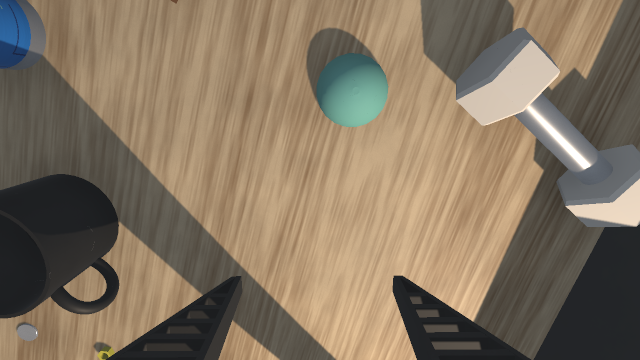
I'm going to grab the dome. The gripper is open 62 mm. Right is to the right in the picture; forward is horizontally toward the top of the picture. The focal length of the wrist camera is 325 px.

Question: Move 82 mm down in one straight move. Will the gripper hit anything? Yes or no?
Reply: No
